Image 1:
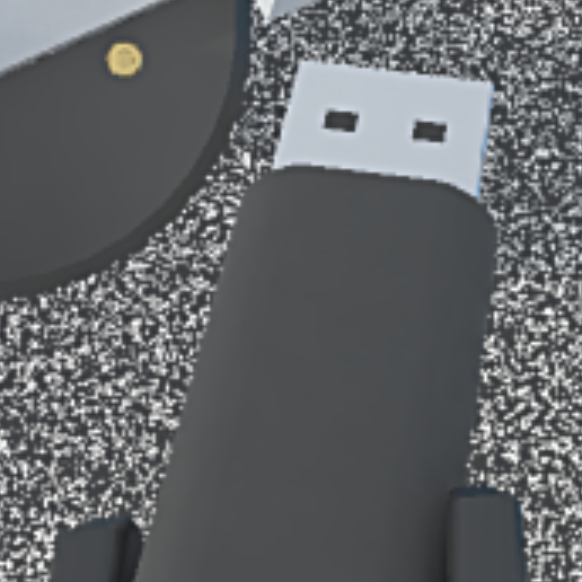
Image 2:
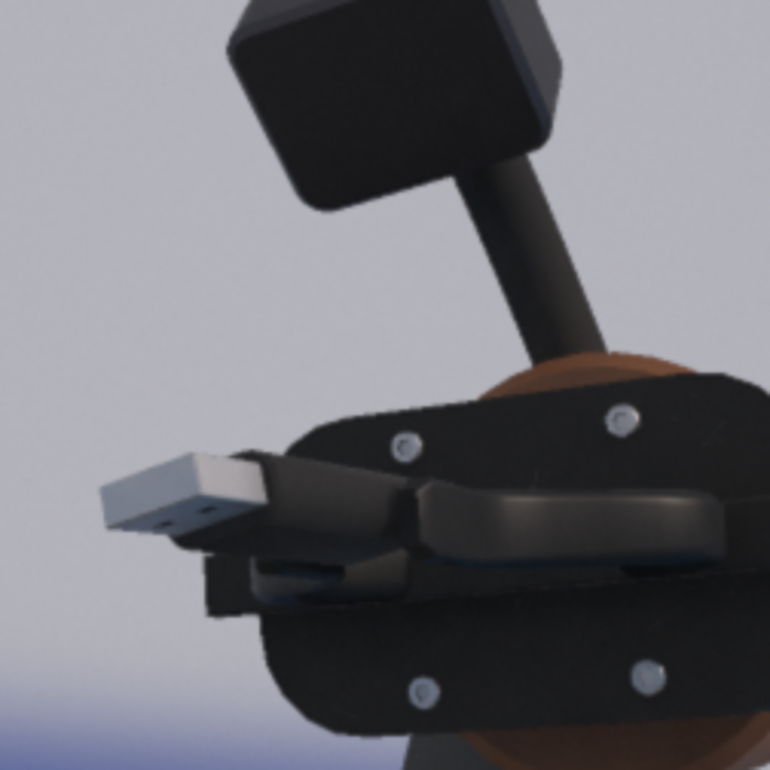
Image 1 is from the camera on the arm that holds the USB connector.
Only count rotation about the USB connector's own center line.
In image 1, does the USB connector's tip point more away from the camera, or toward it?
away
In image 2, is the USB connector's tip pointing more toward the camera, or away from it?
toward
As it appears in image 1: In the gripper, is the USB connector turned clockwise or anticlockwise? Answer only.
clockwise
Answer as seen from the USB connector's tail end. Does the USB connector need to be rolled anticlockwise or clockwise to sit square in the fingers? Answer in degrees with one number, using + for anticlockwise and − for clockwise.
10
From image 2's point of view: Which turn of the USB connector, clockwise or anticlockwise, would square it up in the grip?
clockwise
